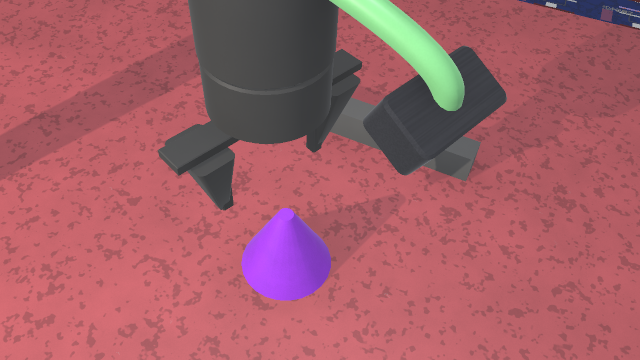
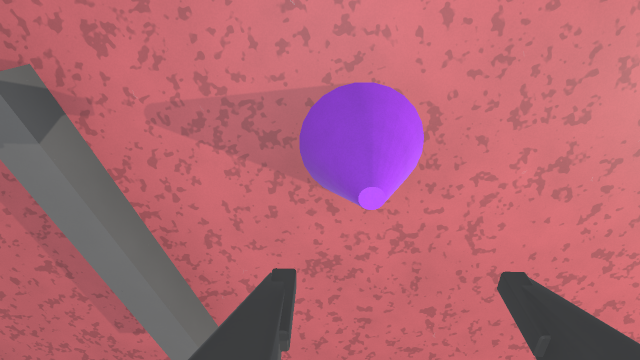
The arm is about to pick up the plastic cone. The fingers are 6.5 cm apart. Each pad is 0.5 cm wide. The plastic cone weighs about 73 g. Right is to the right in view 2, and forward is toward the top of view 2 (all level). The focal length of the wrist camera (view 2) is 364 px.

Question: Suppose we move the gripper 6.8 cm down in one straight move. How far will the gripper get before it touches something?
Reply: All the way

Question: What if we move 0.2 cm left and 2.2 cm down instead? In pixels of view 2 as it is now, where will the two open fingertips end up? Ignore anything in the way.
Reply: (296, 236) and (469, 238)

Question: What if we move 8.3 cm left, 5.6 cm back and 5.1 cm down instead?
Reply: (151, 287) and (274, 289)

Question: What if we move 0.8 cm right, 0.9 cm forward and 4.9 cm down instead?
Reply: (324, 182) and (476, 184)

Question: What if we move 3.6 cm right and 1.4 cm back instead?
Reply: (402, 309) and (596, 313)

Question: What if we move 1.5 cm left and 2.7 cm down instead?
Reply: (263, 227) and (430, 229)

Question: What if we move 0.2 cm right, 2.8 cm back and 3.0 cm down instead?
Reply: (308, 276) and (458, 278)

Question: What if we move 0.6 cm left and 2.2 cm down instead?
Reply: (284, 235) and (456, 237)

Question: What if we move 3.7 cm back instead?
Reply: (299, 352) and (475, 355)
